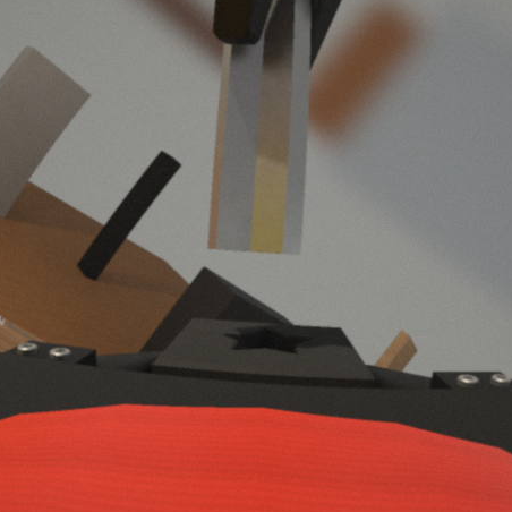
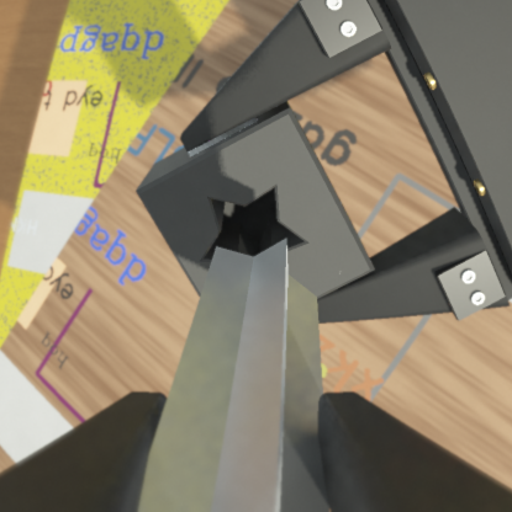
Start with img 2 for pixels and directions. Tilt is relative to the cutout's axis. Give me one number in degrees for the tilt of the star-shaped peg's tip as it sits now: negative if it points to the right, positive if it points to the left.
-3°

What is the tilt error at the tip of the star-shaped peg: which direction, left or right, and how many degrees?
Right, 3°

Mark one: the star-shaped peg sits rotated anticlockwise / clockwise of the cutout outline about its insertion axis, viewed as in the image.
clockwise

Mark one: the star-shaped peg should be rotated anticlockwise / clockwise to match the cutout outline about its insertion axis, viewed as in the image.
anticlockwise

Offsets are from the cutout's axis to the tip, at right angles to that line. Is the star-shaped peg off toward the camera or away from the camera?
away from the camera

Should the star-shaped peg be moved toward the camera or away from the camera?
toward the camera

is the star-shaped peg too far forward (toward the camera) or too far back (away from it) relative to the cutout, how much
too far back, 5.4 mm

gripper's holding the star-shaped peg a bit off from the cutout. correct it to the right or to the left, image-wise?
to the left

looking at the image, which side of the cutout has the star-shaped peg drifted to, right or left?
right

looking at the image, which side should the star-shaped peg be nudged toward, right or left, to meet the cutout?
left
